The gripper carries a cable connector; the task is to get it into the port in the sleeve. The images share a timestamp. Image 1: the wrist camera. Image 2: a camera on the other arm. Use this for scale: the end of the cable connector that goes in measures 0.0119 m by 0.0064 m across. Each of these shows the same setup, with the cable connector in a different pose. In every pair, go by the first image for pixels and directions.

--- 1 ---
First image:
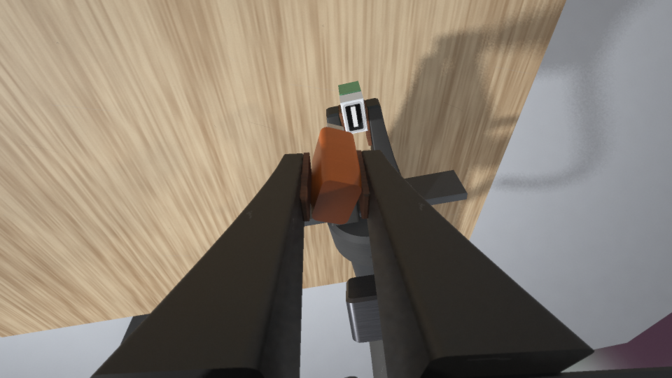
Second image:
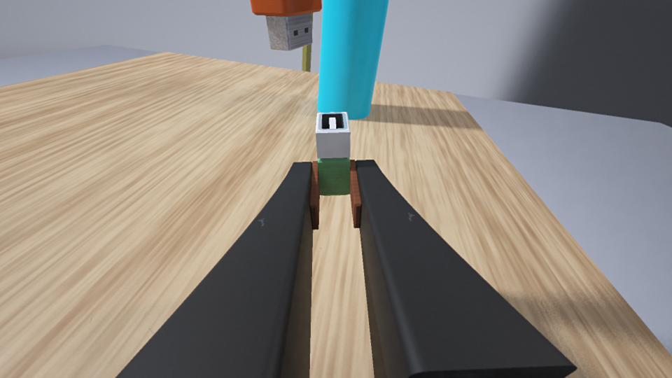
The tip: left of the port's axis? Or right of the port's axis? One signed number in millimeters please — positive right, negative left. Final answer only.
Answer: -10.4
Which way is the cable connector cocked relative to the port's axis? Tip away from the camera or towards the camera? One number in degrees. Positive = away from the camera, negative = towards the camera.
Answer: -1
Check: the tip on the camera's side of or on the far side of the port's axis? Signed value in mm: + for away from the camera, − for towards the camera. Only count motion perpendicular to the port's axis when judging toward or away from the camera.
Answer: -2.7
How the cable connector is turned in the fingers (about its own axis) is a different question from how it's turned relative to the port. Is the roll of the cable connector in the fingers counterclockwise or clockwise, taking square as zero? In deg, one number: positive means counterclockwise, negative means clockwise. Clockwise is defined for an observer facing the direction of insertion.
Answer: -18
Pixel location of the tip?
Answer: (331, 138)

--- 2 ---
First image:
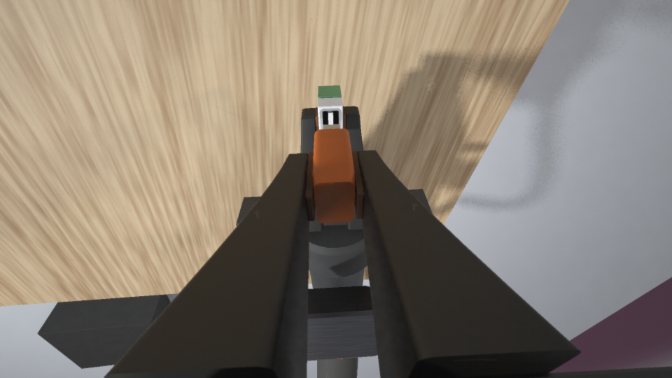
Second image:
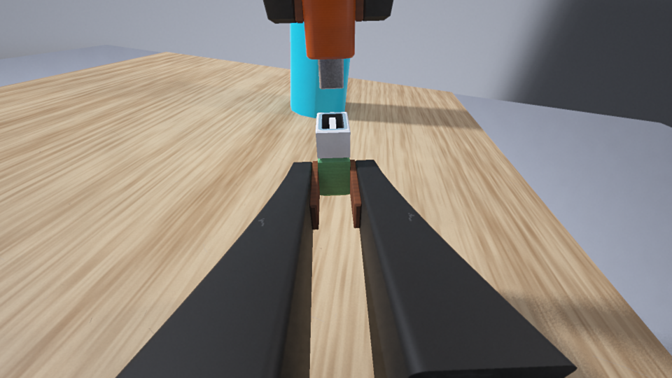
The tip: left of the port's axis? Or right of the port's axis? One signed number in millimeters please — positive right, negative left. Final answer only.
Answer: 0.0
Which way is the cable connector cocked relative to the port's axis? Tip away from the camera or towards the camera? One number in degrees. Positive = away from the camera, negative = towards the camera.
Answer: 0
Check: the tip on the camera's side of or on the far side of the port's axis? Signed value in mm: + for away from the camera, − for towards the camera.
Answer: -0.1
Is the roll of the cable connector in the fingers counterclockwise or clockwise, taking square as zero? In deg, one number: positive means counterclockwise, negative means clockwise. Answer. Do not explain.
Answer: 0
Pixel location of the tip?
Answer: (331, 138)

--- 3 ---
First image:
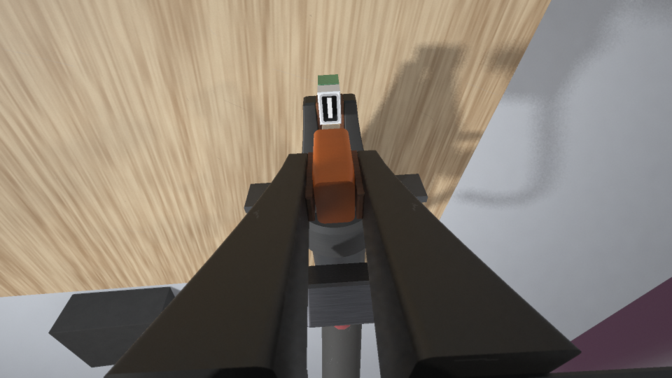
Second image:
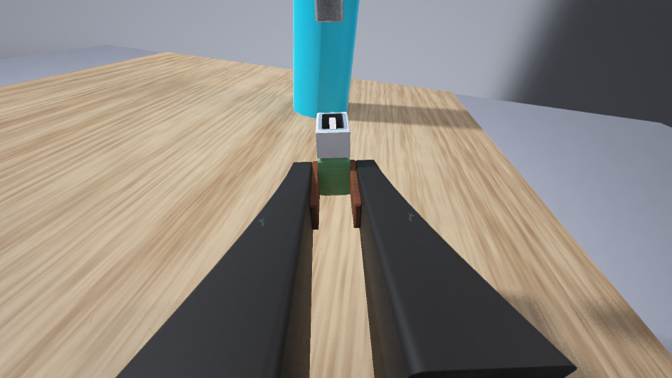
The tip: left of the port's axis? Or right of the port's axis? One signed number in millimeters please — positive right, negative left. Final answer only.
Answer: 0.0
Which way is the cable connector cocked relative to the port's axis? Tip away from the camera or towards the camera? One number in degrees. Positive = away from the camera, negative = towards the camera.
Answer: 0
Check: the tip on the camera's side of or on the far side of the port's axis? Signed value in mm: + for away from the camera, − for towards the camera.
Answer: 0.0
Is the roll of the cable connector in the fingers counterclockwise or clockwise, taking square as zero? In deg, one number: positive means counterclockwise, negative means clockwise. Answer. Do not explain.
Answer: +1
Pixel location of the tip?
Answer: (331, 138)

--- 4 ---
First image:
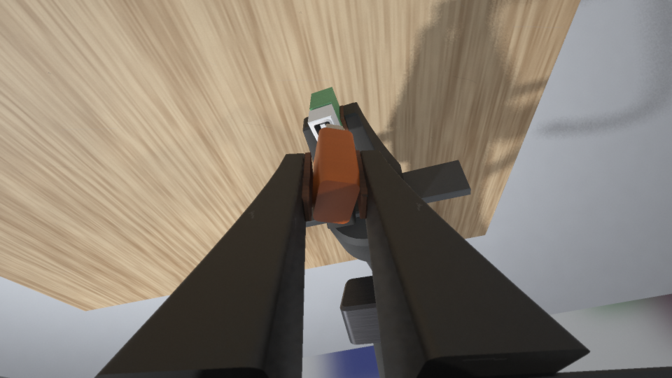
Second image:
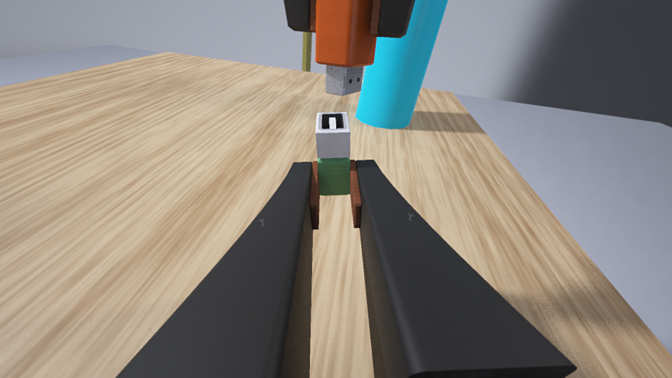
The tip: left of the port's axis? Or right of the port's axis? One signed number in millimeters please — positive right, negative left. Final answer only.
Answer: +2.2
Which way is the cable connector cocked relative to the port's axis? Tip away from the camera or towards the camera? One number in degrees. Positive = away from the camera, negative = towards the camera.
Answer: +8
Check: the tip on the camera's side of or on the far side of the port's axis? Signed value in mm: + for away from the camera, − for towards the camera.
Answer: -4.2
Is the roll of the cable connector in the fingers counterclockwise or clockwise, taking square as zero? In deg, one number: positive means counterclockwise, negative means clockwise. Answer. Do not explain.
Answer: -13
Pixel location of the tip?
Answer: (331, 138)

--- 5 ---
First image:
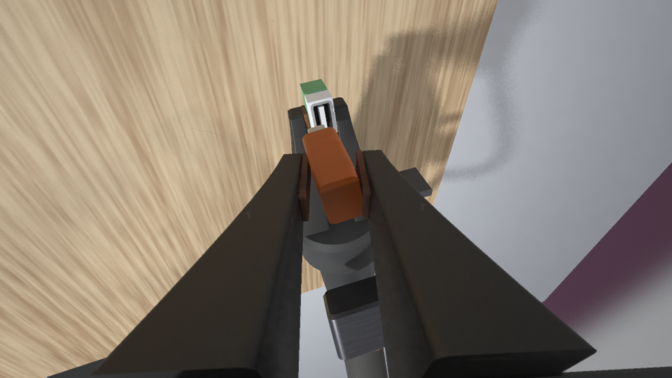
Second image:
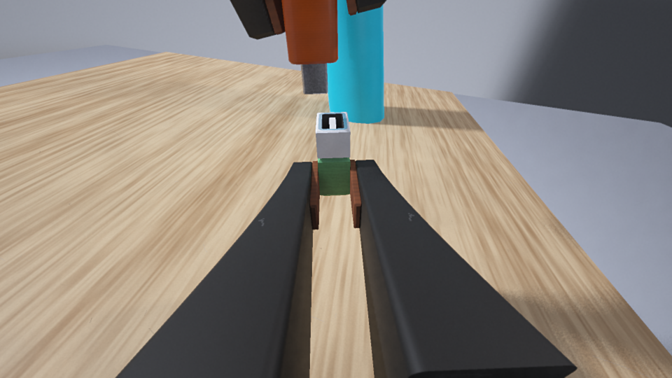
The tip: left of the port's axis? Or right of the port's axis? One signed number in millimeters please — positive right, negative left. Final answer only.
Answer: -4.9
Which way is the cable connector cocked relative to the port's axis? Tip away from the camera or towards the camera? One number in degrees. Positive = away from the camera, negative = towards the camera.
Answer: 0
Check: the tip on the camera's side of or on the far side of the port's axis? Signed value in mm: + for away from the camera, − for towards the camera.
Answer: +1.8
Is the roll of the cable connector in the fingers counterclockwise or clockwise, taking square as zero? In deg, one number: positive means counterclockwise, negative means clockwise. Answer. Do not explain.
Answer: +10
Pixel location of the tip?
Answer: (319, 140)
